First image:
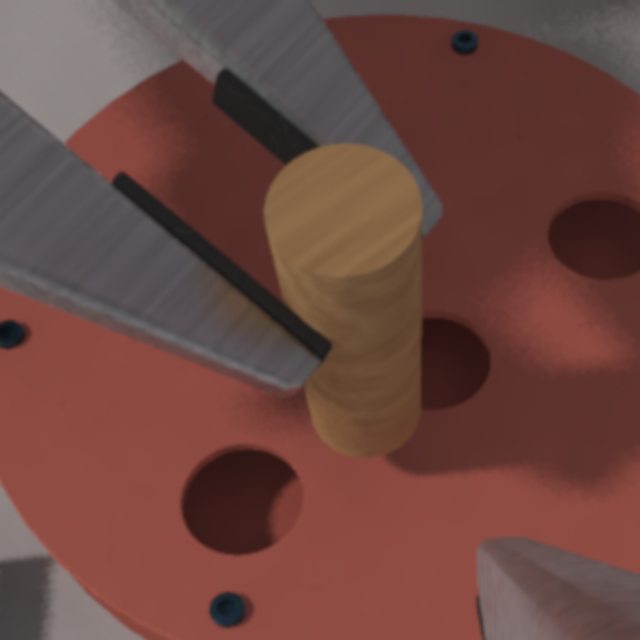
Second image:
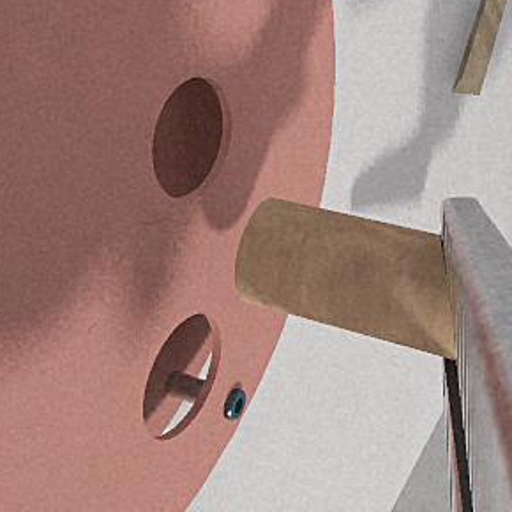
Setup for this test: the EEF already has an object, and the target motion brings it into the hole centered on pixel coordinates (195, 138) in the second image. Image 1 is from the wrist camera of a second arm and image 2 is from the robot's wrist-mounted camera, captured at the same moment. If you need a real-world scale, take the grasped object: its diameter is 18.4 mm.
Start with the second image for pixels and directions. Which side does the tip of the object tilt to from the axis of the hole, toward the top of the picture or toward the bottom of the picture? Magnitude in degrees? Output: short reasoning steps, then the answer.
Tip at (261, 248)
30 mm back along its center line: (424, 289)
If it were straight, that would be at (420, 286)
The difference has a component of 3.5 px toward the bottom of the picture
At about 6.41 px/mm, that's 3.5 / 6.41 = 0.5 mm
Its tail end leans asin(0.5 / 30) = 1° that way, so its tip points toward the top of the picture
=> 1° up

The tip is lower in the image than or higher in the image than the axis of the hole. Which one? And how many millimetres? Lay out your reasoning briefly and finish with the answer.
Tip at (261, 248), hole at (195, 138)
Gap along the axis ≈ 11.1 mm
Pushed straight in, it lands at (209, 236)
Its miss has a component of 93.8 px toward the bottom of the picture
Scale that way ≈ 5.72 px/mm
Offset = 93.8 / 5.72 = 16.4 mm
=> 16.4 mm lower

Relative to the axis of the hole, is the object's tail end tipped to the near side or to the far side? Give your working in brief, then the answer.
If it were straight, the object would be seen about 61° from end-on
It's seen about 66° from end-on
Its tail end leans 66 - 61 = 5° to the far side, so its tip points to the near side
=> Far side

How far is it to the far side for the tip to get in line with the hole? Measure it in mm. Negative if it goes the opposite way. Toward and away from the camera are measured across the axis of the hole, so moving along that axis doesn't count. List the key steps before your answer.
The second image: tip at (261, 248), hole at (195, 138)
The first image: tip at (365, 407), hole at (432, 359)
Let g be the gap along the axis, d the offset away from the second image's camera, and s the offset downward in the second image
s ≈ 16.4 mm
In the second image it looks 15.0 mm out along the axis: 0.8 g + 0.59 d - 0.05 s = 15.0
In the first image it looks -7.8 mm out along the axis: 0.55 g - 0.78 d - 0.3 s = -7.8
Solving: g = 11.2 mm, d = 11.6 mm
=> -11.6
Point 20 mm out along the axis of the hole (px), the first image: (432, 291)
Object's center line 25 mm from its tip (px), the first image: (356, 331)
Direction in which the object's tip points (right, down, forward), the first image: [0.03, 0.32, 0.95]
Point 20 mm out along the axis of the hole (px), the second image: (296, 155)
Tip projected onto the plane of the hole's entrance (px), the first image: (369, 439)
